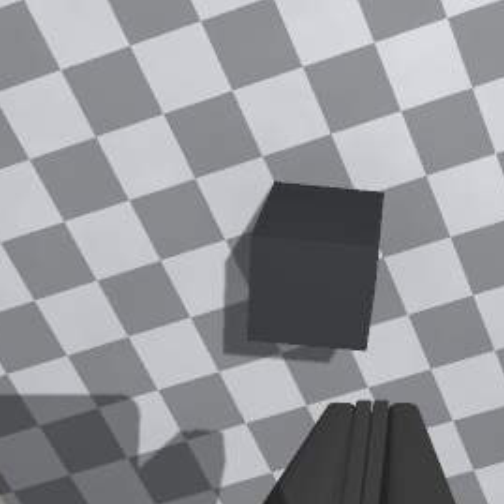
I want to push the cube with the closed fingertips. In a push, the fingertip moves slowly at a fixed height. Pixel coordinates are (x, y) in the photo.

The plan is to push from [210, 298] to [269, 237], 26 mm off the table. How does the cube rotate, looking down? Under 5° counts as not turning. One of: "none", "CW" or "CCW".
CW
